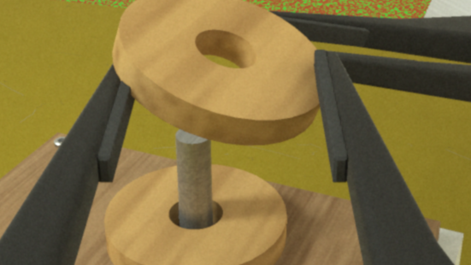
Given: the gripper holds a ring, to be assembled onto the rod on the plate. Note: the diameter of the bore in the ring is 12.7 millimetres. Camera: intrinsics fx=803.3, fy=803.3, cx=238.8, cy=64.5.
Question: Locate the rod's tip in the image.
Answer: (193, 134)
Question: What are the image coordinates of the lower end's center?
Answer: (217, 74)
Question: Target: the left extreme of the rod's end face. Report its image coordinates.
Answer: (175, 135)
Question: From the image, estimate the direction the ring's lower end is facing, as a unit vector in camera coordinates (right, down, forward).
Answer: [-0.29, 0.79, 0.54]
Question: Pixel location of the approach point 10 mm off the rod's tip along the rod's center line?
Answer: (191, 94)
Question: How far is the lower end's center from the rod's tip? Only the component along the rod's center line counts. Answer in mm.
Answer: 20.3 mm
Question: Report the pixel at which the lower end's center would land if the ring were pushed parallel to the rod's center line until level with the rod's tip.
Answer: (219, 161)
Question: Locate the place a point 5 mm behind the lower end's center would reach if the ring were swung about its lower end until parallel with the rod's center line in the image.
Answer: (217, 51)
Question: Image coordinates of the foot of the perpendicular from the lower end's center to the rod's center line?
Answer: (190, 51)
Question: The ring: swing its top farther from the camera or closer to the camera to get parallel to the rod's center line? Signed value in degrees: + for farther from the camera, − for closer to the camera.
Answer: 9
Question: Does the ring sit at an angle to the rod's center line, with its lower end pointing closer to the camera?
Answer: no
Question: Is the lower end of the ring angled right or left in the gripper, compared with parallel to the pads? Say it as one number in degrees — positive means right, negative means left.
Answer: -17
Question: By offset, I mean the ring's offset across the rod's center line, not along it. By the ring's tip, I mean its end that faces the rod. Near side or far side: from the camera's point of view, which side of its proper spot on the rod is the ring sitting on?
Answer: Near side
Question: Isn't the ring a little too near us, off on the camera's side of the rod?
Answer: Yes
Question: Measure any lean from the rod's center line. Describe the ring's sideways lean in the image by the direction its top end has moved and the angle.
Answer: Right, 17°
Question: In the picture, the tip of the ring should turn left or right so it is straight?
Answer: right
